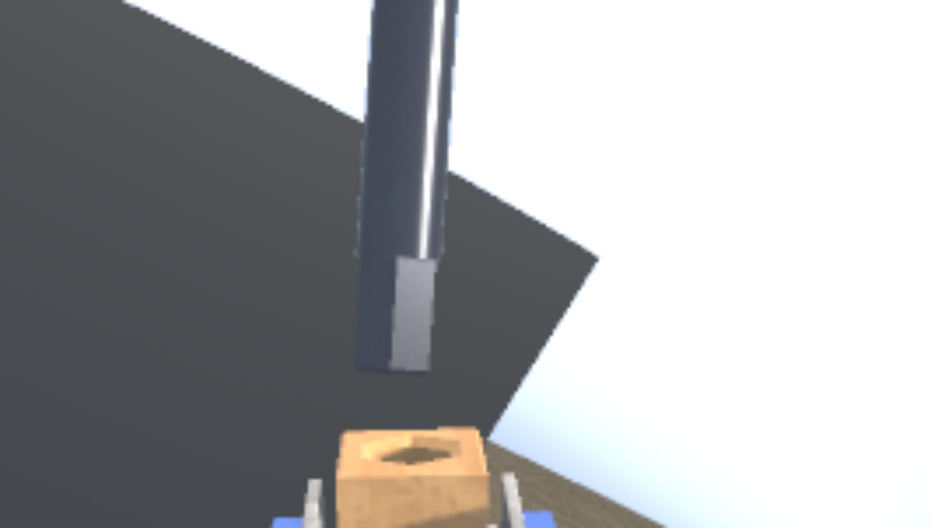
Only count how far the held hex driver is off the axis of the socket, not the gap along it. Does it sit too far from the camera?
Yes.
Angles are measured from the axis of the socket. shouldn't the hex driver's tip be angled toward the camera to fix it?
no
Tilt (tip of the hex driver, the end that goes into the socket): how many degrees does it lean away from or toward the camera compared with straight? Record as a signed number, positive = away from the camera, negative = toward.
-10.5°
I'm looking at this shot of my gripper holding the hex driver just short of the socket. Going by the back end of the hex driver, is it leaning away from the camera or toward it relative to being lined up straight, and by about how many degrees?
Away from the camera, 10.5°
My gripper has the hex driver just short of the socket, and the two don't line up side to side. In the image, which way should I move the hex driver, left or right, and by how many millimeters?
Right, 2 mm
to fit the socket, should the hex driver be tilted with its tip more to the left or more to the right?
right
